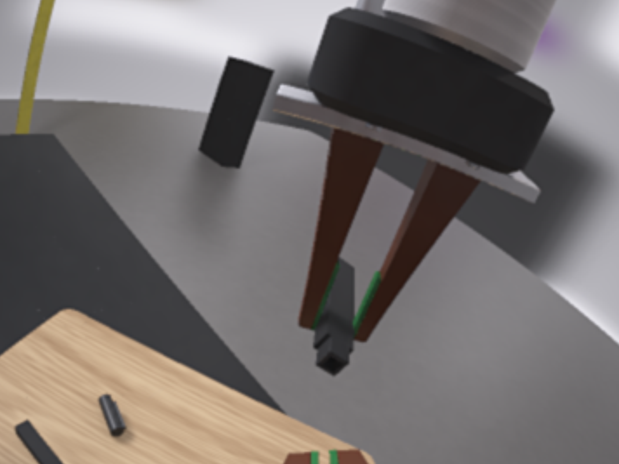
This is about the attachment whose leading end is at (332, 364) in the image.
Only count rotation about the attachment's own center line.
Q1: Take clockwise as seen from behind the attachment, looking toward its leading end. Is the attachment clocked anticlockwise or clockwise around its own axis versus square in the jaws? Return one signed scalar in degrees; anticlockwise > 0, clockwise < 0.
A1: 20
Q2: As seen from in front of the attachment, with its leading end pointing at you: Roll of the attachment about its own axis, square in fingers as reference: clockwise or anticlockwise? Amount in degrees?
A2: 20° clockwise
